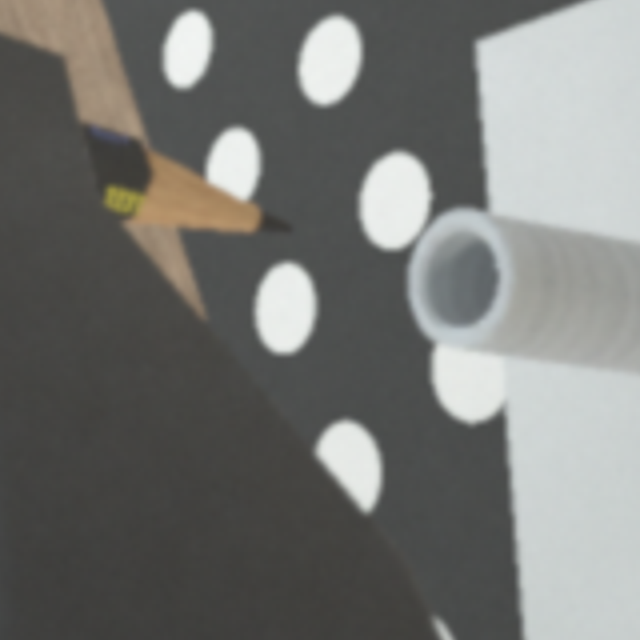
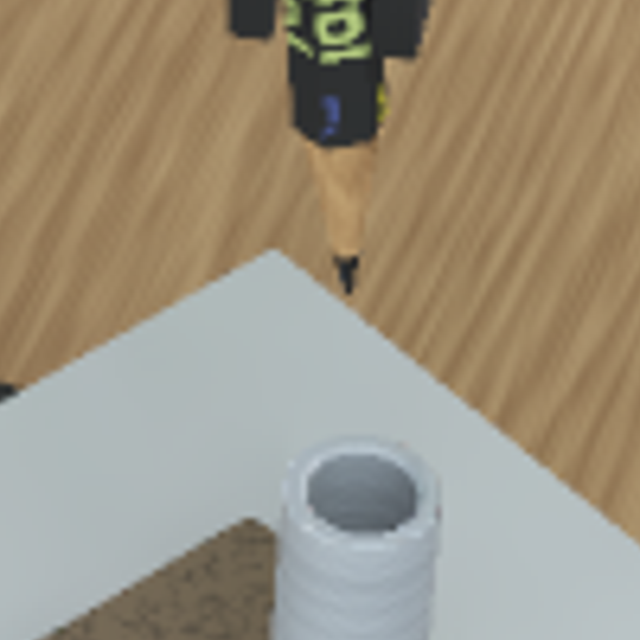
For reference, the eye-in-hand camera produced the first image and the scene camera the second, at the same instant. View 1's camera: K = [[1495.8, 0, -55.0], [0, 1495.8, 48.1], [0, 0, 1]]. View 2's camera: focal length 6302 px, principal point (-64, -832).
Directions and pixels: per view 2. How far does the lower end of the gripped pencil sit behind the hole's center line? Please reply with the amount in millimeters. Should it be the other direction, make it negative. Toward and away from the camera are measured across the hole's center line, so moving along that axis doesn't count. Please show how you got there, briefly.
View 2: leading end at (348, 290), hole at (362, 488)
View 1: leading end at (289, 229), hole at (457, 278)
Let g be the gap along the axis, d the offset away from view 2's camera, and s the offset to the right in view 2
s ≈ -3.0 mm
In view 2 it looks 20.0 mm out along the axis: 0.71 g + 0.7 d = 20.0
In view 1 it looks 18.3 mm out along the axis: 0.71 g - 0.61 d + 0.35 s = 18.3
Solving: g = 27.7 mm, d = 0.5 mm
So: 0.5
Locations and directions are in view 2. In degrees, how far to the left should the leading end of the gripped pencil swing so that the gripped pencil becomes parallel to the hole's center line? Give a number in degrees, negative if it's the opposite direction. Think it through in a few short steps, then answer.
Leading end at (348, 290)
30 mm back along its center line: (336, 68)
If it were straight, that would be at (364, 70)
The difference has a component of 28.0 px to the left
At about 9.91 px/mm, that's 28.0 / 9.91 = 2.8 mm
Its tail end leans asin(2.8 / 30) = 5° that way, so its leading end points to the right
So: 5
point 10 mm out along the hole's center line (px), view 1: (394, 268)
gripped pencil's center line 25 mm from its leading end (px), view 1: (112, 178)
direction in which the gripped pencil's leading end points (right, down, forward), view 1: [0.85, 0.27, 0.45]
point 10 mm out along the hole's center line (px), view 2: (367, 420)
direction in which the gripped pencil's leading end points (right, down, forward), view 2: [0.07, 0.84, 0.53]
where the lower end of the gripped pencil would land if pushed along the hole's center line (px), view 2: (334, 483)
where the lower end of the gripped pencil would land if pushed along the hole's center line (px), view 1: (471, 260)
